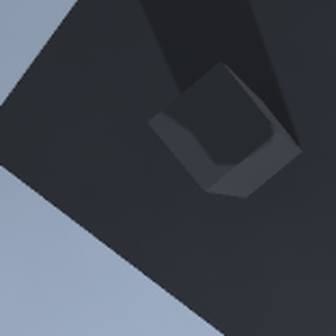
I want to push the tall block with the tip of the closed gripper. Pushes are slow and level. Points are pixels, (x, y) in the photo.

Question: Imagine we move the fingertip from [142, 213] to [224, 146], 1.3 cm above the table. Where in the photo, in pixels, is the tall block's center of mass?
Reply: [235, 138]

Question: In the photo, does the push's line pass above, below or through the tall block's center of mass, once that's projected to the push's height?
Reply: Above it

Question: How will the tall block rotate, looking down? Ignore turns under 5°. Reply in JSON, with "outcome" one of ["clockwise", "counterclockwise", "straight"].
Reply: {"outcome": "clockwise"}
